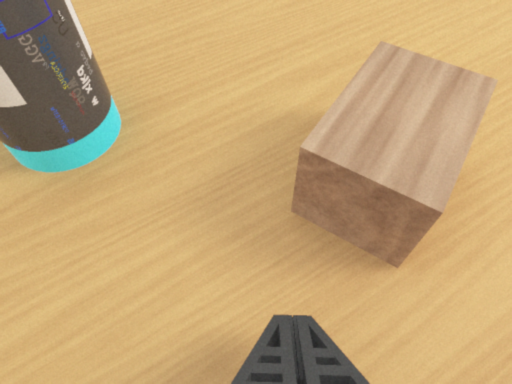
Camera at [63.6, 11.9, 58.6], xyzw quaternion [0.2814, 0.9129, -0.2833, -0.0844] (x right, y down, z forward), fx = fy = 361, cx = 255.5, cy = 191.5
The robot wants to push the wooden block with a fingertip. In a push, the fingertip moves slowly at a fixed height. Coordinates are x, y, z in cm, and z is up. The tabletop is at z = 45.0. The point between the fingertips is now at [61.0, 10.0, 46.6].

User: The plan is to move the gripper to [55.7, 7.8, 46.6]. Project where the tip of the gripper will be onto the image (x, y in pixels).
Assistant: [363, 200]

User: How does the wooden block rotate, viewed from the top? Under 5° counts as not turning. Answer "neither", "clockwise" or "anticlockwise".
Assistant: neither

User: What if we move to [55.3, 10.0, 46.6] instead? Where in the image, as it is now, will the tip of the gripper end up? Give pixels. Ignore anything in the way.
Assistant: [414, 236]
